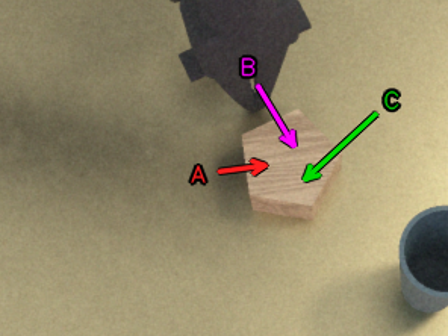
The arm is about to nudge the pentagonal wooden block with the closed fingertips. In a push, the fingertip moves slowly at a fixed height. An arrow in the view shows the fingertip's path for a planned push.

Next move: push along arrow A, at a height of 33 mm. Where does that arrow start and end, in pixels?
From (219, 171) to (265, 165)

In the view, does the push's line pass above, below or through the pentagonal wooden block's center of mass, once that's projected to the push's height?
Through it

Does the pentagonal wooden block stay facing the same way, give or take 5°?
Yes
